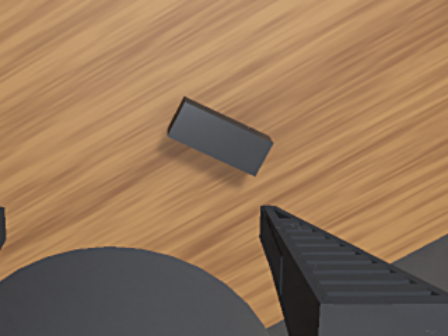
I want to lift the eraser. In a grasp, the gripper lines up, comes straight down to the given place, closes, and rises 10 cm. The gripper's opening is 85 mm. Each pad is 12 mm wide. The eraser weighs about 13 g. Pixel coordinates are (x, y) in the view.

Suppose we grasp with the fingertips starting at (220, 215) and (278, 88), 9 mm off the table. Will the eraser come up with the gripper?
Yes
